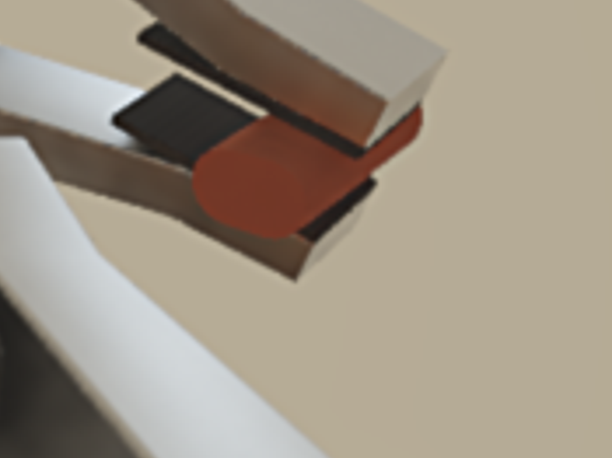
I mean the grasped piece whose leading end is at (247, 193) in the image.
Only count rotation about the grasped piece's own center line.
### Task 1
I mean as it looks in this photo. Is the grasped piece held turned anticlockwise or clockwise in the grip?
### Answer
anticlockwise

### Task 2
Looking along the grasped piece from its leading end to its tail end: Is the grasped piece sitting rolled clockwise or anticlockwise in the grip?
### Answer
anticlockwise
